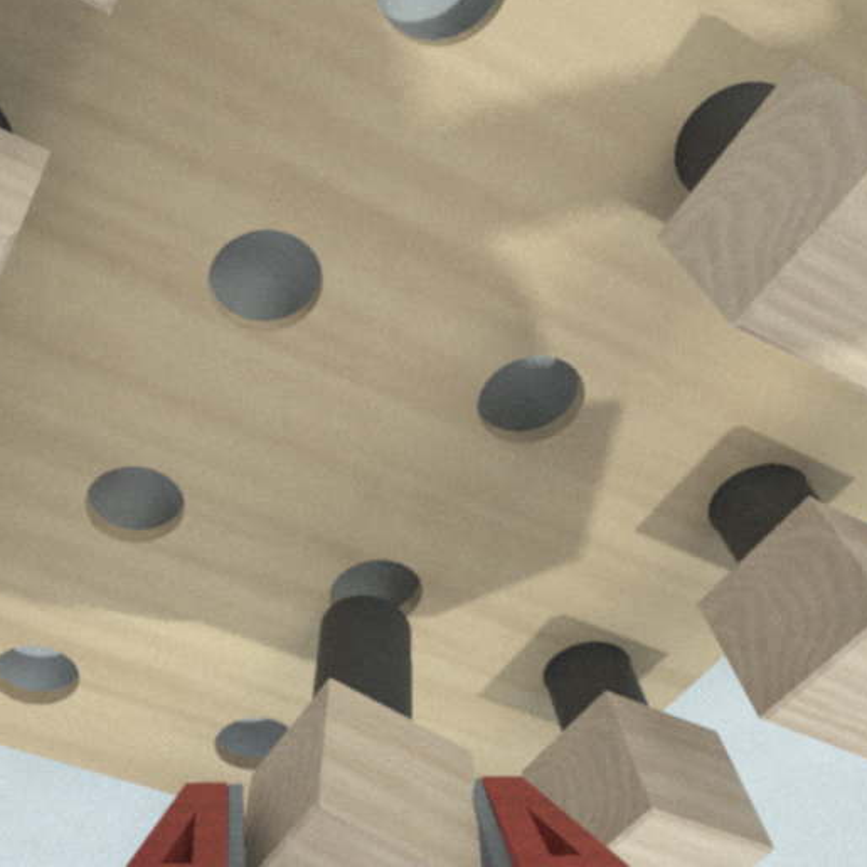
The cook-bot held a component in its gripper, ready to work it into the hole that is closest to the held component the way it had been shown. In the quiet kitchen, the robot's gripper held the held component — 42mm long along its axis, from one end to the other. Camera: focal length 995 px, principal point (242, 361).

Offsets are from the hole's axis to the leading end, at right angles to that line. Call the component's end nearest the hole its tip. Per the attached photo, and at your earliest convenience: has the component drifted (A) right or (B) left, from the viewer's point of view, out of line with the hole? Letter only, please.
B
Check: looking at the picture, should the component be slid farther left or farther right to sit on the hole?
Farther right
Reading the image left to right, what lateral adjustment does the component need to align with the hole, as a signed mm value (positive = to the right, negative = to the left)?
+2.4 mm
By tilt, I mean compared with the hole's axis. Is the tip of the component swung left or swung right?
It's swung right.
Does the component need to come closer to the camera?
Yes.
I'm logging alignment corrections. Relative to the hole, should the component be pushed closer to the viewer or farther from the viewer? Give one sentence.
It should be pushed closer to the viewer.
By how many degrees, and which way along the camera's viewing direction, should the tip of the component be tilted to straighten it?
8° toward the camera
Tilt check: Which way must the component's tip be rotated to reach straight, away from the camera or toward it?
The tip must be rotated 8° toward the camera.
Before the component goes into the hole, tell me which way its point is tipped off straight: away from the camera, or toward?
Away
